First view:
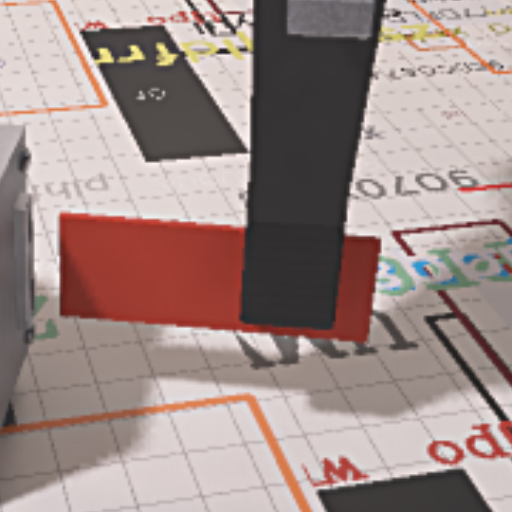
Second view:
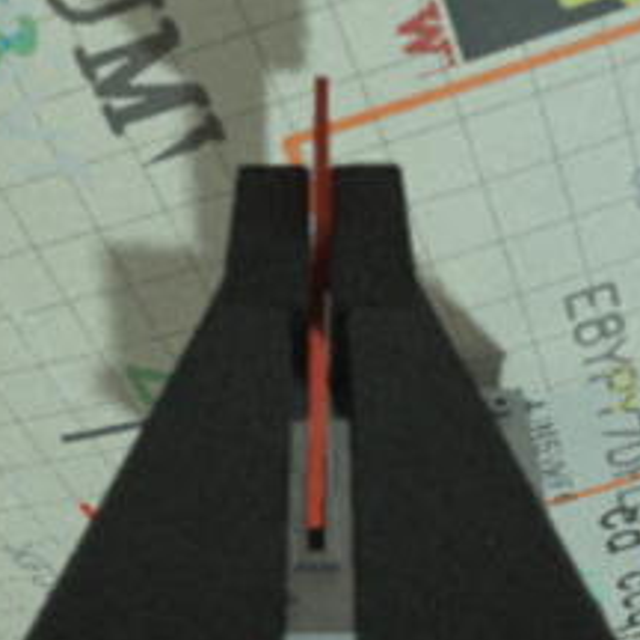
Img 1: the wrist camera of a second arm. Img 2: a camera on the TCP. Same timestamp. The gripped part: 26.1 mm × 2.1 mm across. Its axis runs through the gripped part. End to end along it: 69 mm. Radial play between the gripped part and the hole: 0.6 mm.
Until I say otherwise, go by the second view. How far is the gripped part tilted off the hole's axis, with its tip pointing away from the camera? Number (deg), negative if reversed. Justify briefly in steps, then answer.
Tip at (315, 468)
50 mm back along its center line: (319, 236)
If it were straight, that would be at (320, 235)
The difference has a component of 0.6 px closer to the camera
At about 4.13 px/mm, that's 0.6 / 4.13 = 0.1 mm
Its tail end leans asin(0.1 / 50) = 0° that way
So: 0
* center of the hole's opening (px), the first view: (31, 263)
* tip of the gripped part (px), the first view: (59, 265)
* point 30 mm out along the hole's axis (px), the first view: (165, 275)
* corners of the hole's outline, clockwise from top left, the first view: (31, 206), (34, 309), (31, 317), (28, 214)
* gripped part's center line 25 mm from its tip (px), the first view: (172, 274)
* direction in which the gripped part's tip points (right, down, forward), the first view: [-0.99, -0.08, 0.10]
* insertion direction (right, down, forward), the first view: [-0.99, -0.08, 0.10]
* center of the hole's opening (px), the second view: (316, 491)
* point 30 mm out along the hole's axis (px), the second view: (319, 370)
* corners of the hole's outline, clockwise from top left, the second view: (307, 435), (325, 435), (326, 552), (306, 551)
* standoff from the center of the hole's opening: 6.4 mm
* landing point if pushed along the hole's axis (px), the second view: (314, 491)
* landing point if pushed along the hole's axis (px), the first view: (31, 262)
